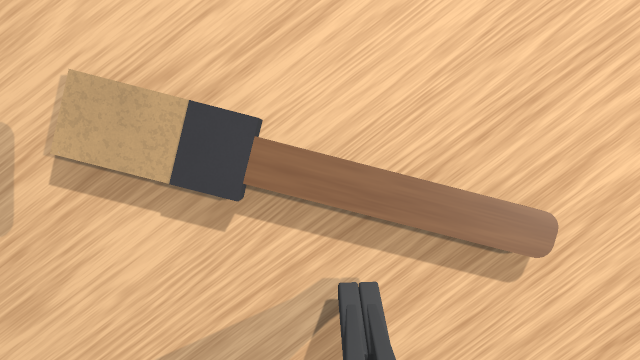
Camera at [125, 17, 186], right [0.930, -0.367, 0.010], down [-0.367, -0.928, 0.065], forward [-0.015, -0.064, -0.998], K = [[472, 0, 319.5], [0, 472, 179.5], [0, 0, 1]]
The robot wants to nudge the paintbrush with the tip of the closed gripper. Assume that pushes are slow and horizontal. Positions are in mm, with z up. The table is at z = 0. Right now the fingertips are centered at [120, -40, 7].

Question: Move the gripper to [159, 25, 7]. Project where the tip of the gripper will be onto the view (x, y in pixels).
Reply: [392, 96]

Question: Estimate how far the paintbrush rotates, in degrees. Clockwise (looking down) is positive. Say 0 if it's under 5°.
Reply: -30
